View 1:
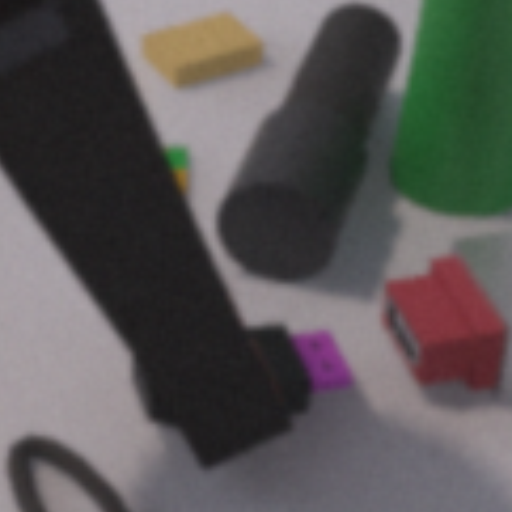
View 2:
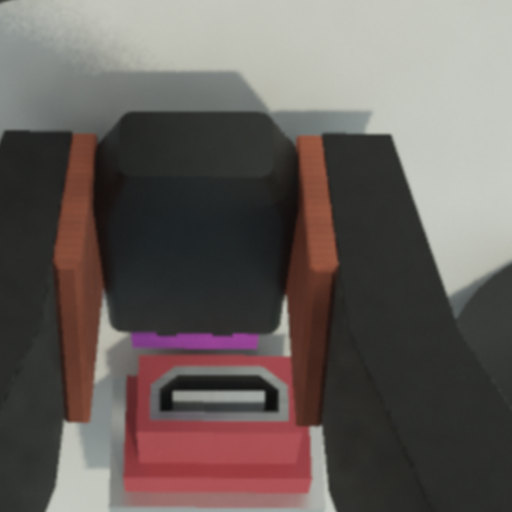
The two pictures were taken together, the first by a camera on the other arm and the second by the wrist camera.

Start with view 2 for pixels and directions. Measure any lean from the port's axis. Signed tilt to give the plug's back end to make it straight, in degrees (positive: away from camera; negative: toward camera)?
+4°
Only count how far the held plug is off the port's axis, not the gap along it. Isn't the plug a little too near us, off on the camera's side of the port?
No
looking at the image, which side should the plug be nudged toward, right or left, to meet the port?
right
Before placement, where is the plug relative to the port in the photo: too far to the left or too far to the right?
It's too far to the left.
